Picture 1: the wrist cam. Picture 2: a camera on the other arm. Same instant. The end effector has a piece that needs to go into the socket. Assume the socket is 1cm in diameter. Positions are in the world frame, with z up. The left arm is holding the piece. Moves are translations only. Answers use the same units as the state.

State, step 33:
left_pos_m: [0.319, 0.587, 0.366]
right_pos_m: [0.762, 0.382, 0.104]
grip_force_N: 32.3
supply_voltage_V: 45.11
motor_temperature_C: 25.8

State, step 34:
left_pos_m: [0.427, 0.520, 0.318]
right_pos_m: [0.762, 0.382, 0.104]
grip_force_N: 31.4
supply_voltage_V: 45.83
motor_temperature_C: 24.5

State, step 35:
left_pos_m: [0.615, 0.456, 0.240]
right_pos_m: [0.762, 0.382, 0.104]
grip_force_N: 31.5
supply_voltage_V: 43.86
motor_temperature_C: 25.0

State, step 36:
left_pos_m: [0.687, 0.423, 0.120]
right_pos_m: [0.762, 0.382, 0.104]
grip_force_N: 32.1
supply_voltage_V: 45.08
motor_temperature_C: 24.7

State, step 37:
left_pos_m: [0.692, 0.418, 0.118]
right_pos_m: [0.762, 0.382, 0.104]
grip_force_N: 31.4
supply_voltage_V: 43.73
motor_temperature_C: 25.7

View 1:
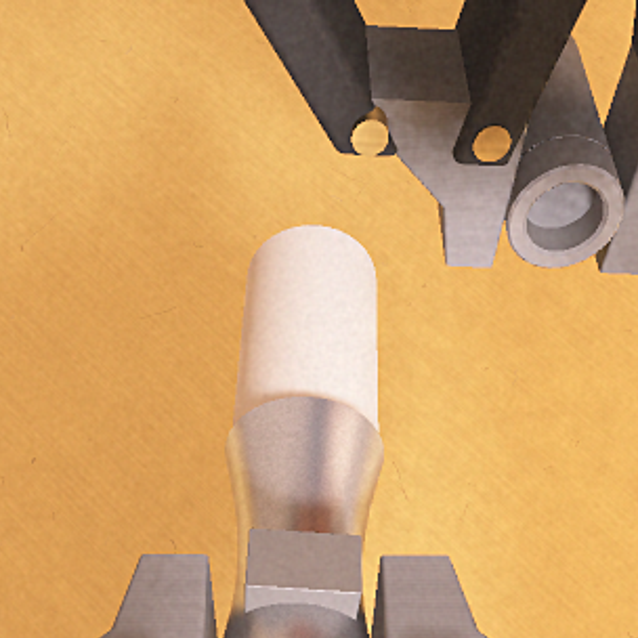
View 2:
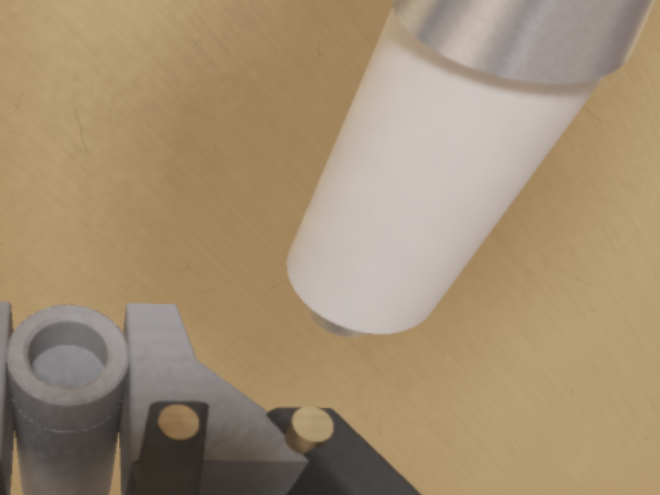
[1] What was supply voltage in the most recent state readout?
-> 43.73 V
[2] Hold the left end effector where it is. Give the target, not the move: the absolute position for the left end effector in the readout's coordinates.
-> [0.692, 0.418, 0.118]
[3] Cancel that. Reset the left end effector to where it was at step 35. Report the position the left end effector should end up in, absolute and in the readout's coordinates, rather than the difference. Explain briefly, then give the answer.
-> Now at [0.692, 0.418, 0.118]
Move by [-0.077, 0.038, 0.122]
x: 0.692 - 0.077 = 0.615
y: 0.418 + 0.038 = 0.456
z: 0.118 + 0.122 = 0.240
Answer: [0.615, 0.456, 0.240]
